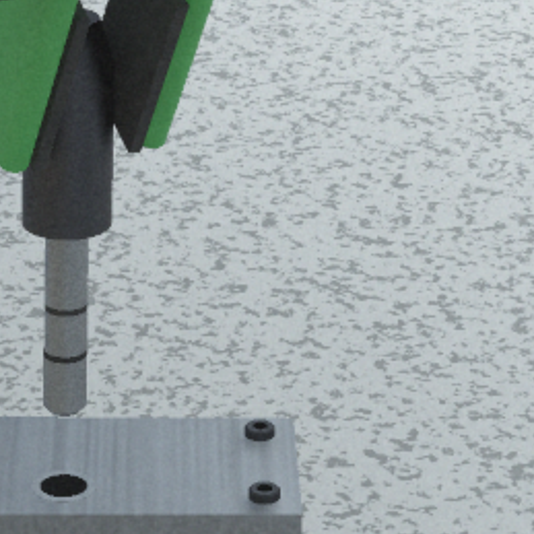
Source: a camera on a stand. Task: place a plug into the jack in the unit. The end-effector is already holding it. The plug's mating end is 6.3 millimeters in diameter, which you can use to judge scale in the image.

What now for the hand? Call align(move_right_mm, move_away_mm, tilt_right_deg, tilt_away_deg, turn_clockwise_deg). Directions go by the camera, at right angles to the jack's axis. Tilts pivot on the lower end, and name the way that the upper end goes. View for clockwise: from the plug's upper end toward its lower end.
align(0.0, 0.0, 0, 0, 0)
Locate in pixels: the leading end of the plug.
(64, 409)
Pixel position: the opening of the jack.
(63, 486)
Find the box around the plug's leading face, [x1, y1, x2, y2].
[49, 402, 79, 416]
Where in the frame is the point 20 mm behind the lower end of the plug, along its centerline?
(66, 285)
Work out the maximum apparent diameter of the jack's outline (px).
48
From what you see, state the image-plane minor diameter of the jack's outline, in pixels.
23
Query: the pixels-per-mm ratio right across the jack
6.7
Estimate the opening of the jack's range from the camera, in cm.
46.6 cm
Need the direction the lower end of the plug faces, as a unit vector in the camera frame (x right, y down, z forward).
[-0.04, 0.96, 0.27]
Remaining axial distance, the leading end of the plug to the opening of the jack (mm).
13 mm
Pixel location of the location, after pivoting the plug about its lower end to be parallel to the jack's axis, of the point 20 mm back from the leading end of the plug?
(66, 285)
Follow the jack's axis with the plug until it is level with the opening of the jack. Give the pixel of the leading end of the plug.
(63, 486)
